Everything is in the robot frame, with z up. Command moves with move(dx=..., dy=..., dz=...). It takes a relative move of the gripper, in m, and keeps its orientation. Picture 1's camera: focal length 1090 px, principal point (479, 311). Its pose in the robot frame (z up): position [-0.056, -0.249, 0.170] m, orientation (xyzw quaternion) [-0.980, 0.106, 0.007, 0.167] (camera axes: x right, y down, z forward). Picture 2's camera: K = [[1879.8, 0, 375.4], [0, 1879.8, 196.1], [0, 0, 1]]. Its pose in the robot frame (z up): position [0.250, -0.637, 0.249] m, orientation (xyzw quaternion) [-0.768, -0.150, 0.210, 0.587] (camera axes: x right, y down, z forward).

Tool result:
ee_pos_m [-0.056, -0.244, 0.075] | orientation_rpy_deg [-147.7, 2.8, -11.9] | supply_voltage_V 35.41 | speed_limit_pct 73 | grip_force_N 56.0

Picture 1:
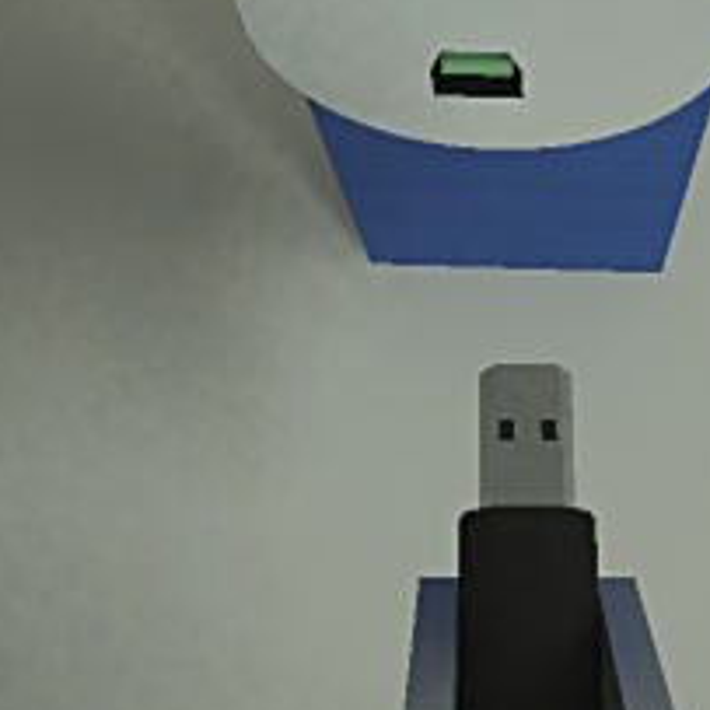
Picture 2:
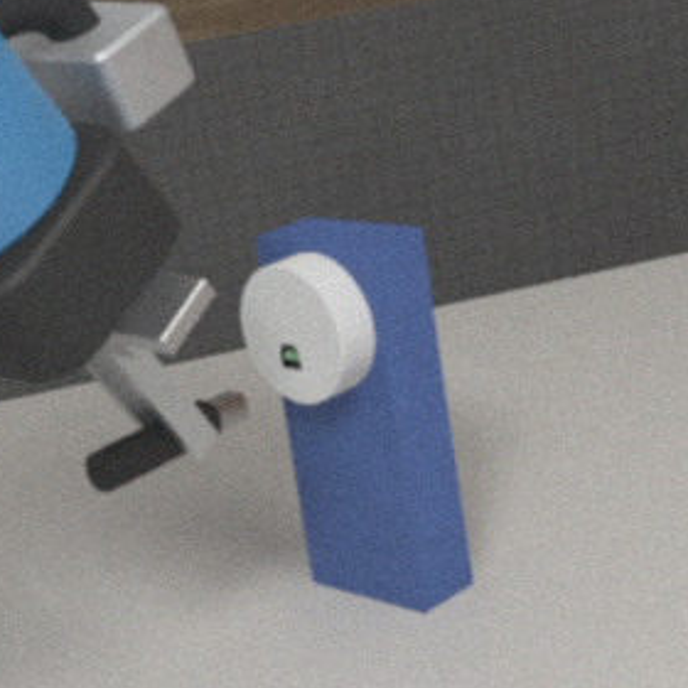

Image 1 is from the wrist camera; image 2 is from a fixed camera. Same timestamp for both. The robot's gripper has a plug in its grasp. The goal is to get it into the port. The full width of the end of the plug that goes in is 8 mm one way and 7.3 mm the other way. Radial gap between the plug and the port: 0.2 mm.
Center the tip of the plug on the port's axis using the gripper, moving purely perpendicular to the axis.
move(dx=-0.005, dy=0.001, dz=0.004)
